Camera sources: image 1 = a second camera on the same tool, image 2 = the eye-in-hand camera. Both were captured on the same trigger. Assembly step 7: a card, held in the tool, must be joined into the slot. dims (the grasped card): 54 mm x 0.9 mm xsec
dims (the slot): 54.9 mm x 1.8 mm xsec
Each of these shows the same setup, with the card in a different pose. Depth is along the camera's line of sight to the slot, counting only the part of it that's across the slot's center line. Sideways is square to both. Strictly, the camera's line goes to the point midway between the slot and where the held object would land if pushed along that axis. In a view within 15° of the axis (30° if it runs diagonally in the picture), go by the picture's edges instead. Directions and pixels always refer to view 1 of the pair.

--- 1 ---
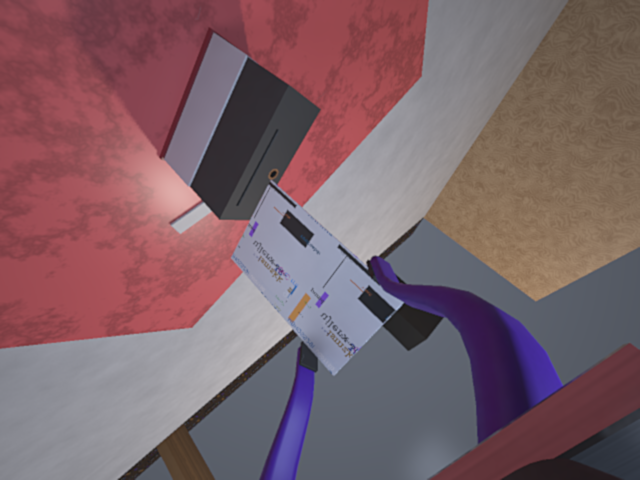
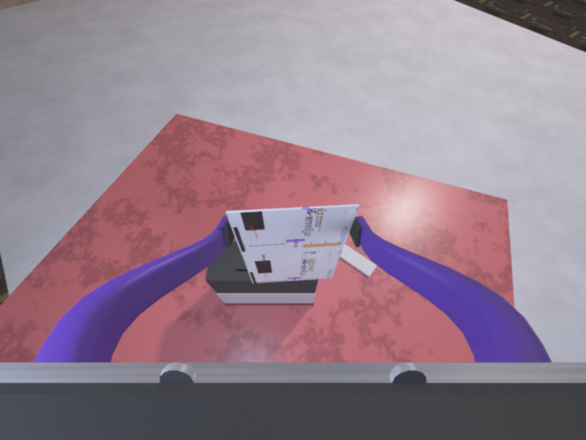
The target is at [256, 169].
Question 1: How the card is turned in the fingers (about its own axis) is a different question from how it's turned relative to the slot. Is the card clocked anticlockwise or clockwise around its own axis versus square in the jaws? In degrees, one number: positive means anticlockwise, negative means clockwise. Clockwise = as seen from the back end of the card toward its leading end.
+4
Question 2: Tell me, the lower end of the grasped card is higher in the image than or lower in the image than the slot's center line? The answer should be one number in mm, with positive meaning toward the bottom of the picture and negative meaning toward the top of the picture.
+24.5
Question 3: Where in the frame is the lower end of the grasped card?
[249, 221]
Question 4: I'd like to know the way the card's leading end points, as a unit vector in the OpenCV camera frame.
[-0.69, -0.64, 0.34]
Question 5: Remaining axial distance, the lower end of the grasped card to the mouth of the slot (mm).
28.8 mm

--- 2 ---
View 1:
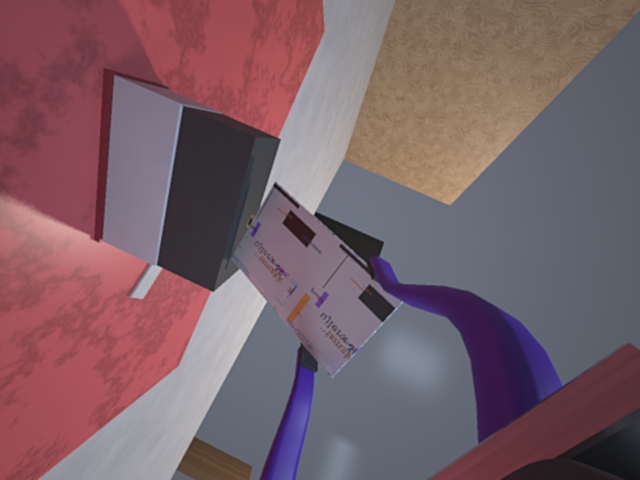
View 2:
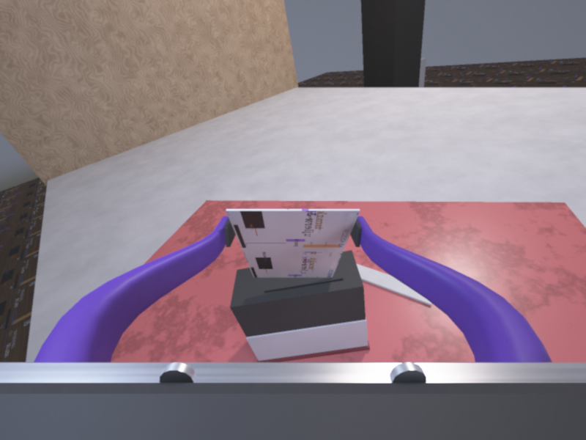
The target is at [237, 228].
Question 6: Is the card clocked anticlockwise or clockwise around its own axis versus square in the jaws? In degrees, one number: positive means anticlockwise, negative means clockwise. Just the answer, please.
0
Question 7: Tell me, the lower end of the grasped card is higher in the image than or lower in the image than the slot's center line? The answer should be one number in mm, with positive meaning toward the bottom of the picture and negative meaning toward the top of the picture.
-6.8
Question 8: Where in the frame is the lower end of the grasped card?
[252, 222]
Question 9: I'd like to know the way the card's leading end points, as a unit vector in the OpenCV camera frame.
[-0.68, -0.64, 0.37]
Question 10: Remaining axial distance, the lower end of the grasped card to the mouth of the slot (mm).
5.5 mm

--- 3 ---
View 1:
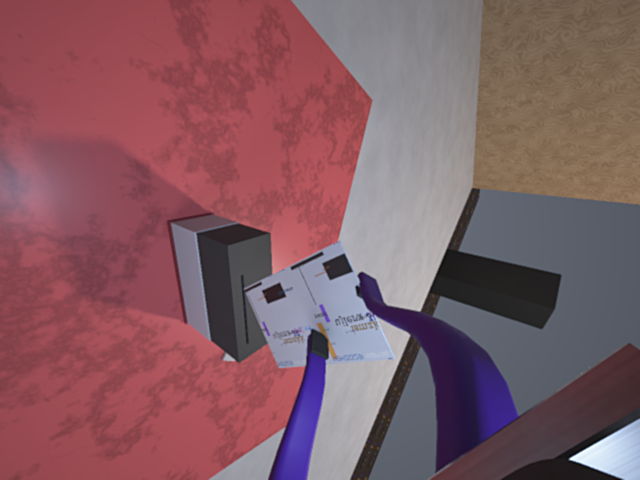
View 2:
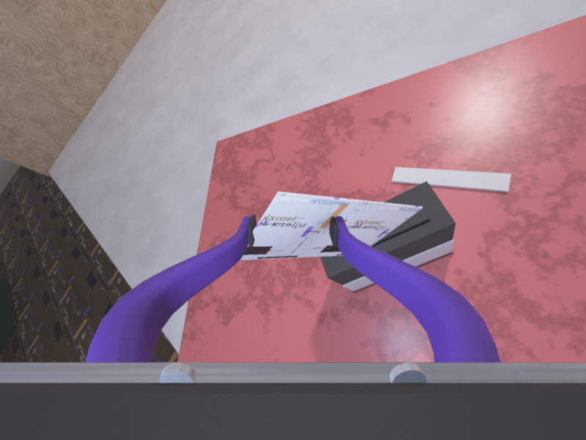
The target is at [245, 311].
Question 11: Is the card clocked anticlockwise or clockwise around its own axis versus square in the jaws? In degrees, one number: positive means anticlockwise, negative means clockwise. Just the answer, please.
+30
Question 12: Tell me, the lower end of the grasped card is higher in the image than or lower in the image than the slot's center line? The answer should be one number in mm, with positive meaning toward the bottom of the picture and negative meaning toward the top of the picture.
+3.4
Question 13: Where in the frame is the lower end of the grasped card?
[261, 327]
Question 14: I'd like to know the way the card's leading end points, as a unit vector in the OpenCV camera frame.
[-0.66, 0.36, 0.66]
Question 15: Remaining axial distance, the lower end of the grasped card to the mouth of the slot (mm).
22.9 mm

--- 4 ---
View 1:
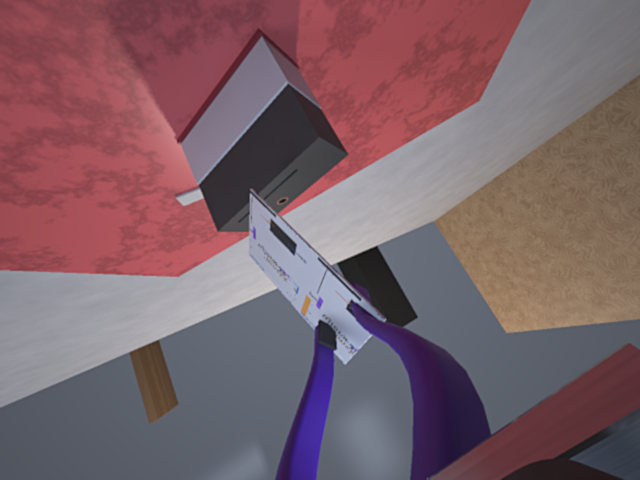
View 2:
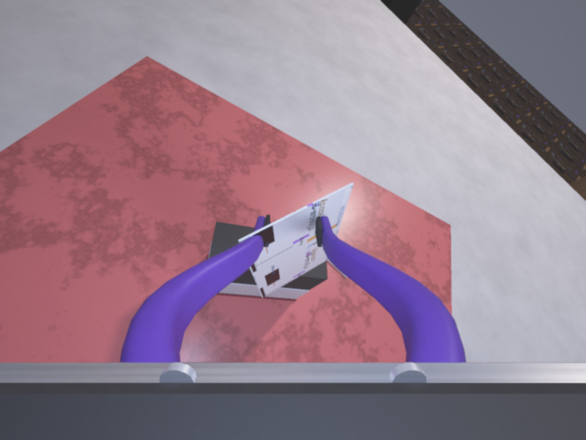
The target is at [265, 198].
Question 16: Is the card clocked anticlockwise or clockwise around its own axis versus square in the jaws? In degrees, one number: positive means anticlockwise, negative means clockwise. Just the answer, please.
+31
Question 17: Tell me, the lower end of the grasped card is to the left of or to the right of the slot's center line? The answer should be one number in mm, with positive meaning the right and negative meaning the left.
-15.0
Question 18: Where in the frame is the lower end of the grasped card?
[249, 225]
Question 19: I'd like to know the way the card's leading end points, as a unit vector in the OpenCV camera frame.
[-0.68, -0.64, 0.37]
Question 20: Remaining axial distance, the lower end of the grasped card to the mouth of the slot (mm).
15.6 mm
